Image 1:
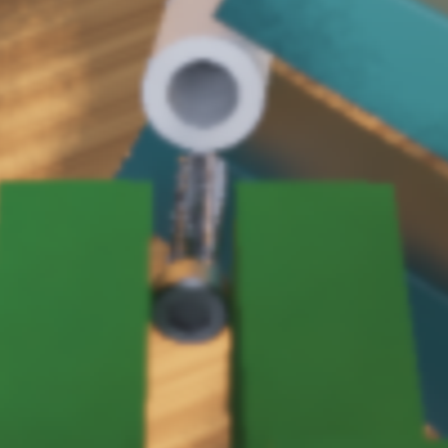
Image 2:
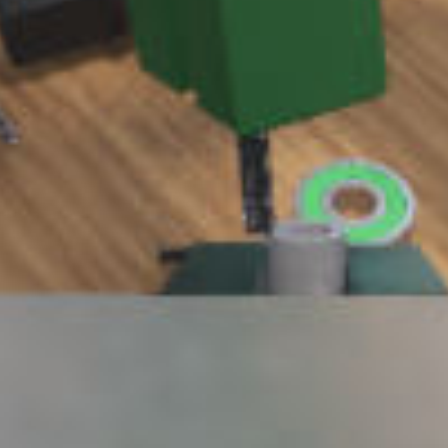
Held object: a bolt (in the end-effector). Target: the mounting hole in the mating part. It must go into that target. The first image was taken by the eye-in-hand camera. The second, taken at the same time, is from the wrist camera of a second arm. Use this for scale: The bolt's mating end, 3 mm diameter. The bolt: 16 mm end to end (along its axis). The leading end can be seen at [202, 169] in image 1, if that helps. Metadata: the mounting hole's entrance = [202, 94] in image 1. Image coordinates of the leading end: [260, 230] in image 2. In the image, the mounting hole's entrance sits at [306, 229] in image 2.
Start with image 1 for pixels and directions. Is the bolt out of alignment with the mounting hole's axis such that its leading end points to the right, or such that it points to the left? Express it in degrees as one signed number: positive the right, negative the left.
-4
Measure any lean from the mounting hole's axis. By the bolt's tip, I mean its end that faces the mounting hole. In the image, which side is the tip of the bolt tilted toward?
Left
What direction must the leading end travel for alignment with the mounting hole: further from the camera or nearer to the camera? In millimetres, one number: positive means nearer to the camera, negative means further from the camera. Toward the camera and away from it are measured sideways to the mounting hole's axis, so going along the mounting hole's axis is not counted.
5
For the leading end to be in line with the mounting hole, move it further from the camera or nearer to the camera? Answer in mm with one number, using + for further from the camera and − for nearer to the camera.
-5
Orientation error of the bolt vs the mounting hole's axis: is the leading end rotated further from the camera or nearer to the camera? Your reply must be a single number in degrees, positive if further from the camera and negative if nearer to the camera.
-6
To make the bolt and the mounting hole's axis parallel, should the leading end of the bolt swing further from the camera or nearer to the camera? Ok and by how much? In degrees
6° further
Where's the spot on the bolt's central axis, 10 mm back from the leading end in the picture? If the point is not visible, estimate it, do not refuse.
[194, 257]
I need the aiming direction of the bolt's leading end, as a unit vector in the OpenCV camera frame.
[0.11, -0.62, 0.78]
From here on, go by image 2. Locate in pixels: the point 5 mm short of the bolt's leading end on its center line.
[255, 177]
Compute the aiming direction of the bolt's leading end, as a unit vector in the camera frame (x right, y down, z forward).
[0.07, 0.92, 0.39]
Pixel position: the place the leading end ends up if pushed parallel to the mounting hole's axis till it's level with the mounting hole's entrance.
[260, 236]
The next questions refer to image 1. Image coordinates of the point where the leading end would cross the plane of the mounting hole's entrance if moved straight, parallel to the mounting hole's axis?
[202, 165]
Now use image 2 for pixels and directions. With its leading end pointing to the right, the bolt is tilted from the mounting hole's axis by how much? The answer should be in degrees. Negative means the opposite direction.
5
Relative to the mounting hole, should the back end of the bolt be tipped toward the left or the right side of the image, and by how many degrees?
Toward the right side, 5 degrees
